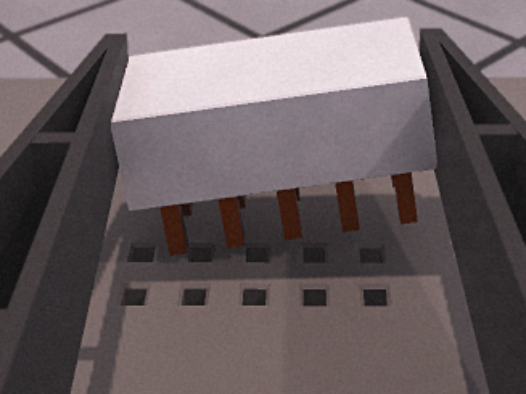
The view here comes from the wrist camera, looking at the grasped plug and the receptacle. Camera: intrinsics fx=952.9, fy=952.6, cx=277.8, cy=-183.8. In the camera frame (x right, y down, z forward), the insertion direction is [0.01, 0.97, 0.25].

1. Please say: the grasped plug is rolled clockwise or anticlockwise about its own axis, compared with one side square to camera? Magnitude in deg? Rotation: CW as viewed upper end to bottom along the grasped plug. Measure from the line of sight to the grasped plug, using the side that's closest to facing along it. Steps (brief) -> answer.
Across its bottom, its midline runs from [173, 230] to [412, 197]
Square to the camera, that would run from [172, 237] to [410, 191]
So it's rolled about 5° clockwise
So: Clockwise, 5°
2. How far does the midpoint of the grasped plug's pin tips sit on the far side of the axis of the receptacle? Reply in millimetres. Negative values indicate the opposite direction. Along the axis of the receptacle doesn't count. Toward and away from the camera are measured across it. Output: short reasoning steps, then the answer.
Bottom at [292, 214], receptacle at [255, 272]
Gap along the axis ≈ 3.9 mm
Pushed straight in, it lands at [292, 237]
Its miss has a component of 34.4 px further from the camera
Scale that way ≈ 4.98 px/mm
Offset = 34.4 / 4.98 = 6.9 mm
So: 6.9
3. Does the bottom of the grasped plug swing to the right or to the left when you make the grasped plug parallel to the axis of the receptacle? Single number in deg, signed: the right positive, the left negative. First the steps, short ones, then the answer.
Bottom at [292, 214]
20 mm back along its center line: [271, 89]
If it were straight, that would be at [291, 88]
The difference has a component of 19.6 px to the left
At about 7.29 px/mm, that's 19.6 / 7.29 = 2.7 mm
Its upper end leans asin(2.7 / 20) = 8° that way, so its bottom points to the right
So: -8
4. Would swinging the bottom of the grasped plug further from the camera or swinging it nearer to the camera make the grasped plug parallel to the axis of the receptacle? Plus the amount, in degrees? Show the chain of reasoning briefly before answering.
If it were straight, the grasped plug would be seen about 53° from end-on
It's seen about 53° from end-on
Its upper end leans 53 - 53 = 0°
So: 0°
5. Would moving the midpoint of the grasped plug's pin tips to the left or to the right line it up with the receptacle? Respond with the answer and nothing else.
Left
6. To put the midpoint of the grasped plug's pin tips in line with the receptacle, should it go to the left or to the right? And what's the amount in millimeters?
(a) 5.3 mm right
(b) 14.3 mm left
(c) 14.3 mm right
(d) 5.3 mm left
d
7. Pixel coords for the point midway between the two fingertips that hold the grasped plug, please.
[274, 69]
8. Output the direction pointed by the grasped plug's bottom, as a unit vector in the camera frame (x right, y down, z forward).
[0.15, 0.96, 0.25]
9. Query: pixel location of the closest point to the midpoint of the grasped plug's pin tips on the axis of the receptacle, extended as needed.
[255, 248]
